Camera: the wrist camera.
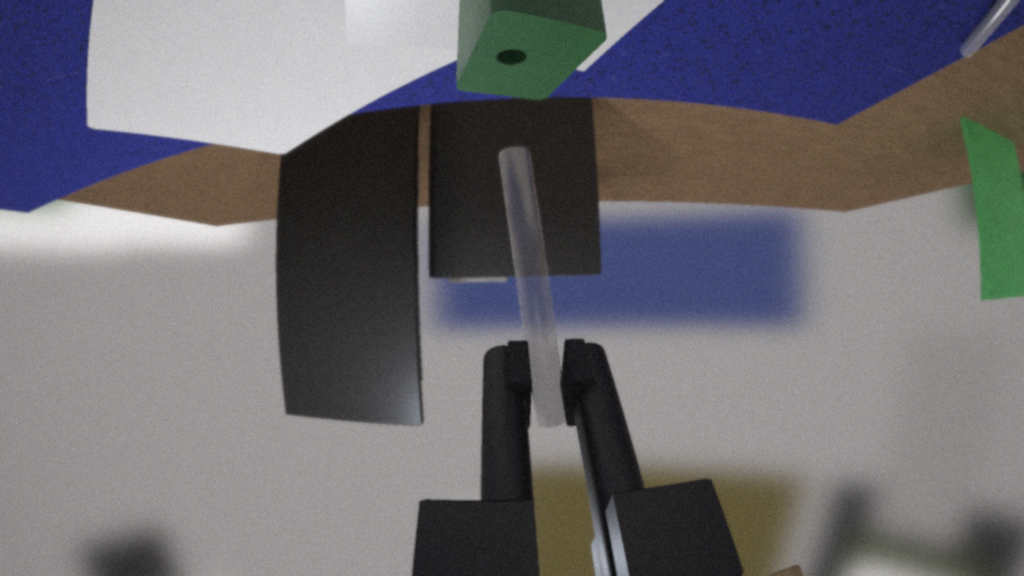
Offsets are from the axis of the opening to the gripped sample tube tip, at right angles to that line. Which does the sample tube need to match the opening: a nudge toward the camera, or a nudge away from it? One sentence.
It needs a nudge away from the camera.
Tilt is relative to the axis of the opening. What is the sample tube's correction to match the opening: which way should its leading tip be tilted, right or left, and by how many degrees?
Right, 6.8 degrees
